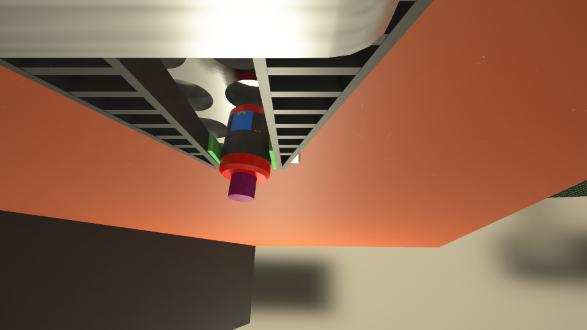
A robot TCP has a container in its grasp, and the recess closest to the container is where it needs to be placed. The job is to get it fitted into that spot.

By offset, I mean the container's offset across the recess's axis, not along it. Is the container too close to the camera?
No.
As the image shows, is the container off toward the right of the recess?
Yes
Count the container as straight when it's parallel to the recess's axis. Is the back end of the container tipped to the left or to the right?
left
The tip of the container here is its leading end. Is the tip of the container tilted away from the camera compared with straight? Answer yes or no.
yes
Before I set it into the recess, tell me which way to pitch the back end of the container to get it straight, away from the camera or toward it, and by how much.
Away from the camera by 3°
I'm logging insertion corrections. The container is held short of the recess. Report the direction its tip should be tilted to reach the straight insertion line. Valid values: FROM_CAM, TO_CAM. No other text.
TO_CAM
